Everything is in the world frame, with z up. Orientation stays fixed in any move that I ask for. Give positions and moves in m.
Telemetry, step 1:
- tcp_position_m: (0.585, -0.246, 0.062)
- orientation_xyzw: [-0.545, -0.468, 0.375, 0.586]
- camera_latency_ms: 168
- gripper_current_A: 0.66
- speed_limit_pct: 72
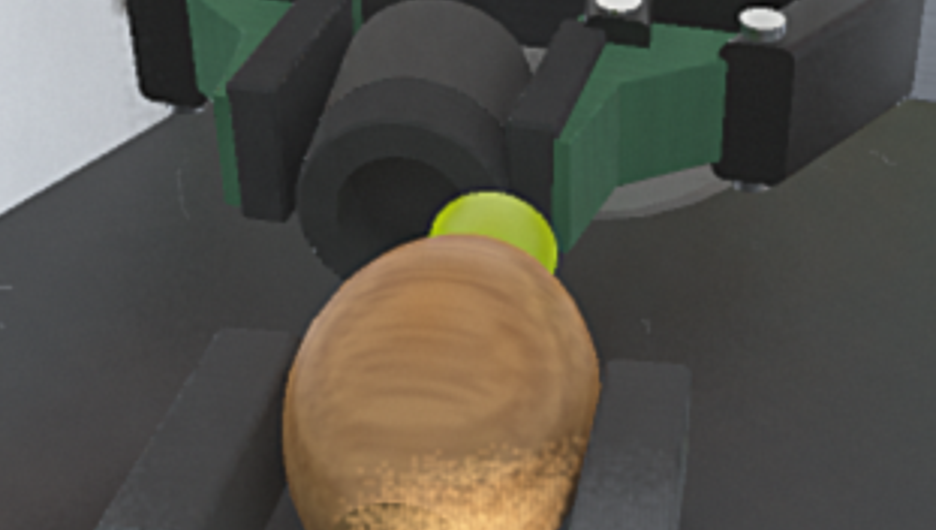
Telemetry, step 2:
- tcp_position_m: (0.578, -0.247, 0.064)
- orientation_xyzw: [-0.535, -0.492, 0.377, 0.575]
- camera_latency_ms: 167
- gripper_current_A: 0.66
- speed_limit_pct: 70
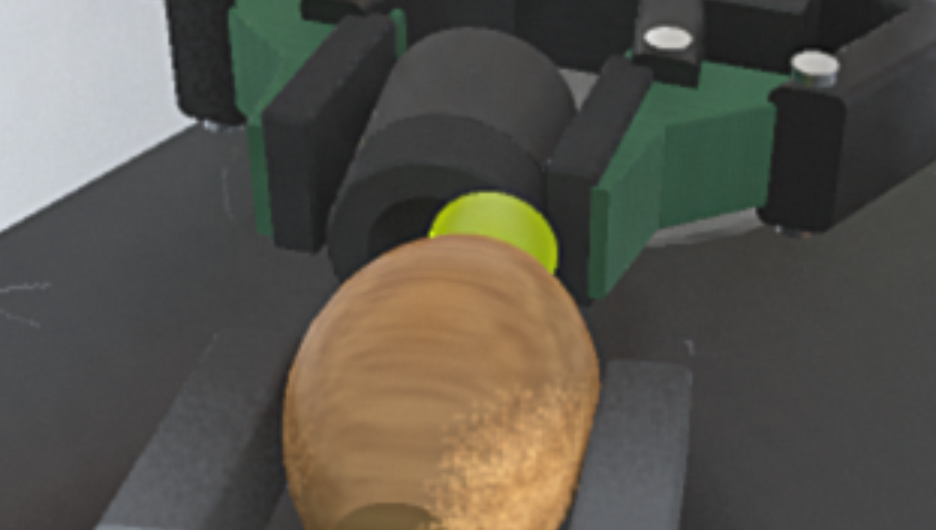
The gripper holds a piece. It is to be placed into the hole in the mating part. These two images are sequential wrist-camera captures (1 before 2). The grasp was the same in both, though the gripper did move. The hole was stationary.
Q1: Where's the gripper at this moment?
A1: (0.578, -0.247, 0.064)
